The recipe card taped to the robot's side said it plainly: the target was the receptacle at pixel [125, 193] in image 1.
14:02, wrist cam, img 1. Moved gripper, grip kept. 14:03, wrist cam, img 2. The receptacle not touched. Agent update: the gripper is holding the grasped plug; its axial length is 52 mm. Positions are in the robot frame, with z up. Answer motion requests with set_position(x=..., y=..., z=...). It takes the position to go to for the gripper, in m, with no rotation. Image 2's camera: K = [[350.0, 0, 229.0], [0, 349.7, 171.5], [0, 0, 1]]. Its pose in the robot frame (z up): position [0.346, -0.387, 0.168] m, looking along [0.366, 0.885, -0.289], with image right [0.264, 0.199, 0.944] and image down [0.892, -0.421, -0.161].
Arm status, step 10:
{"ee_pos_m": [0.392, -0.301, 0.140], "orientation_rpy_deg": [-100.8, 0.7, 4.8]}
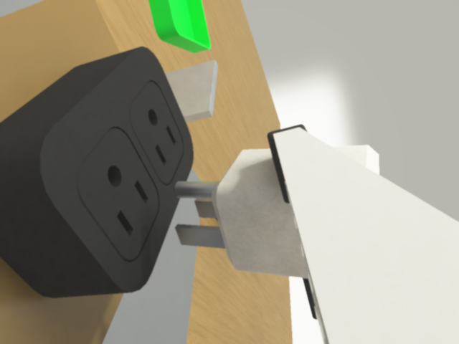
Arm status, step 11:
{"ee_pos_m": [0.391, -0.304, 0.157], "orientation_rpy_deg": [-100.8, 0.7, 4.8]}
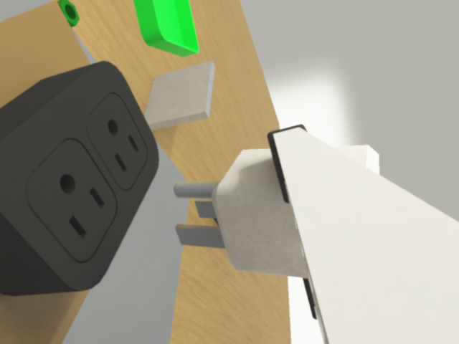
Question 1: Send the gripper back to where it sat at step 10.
set_position(x=0.392, y=-0.301, z=0.140)
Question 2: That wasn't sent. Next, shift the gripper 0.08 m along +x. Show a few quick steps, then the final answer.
Now at [0.391, -0.304, 0.157]
Move by [0.080, 0.000, 0.000]
x: 0.391 + 0.080 = 0.471
y: -0.304 + 0.000 = -0.304
z: 0.157 + 0.000 = 0.157
=> set_position(x=0.471, y=-0.304, z=0.157)
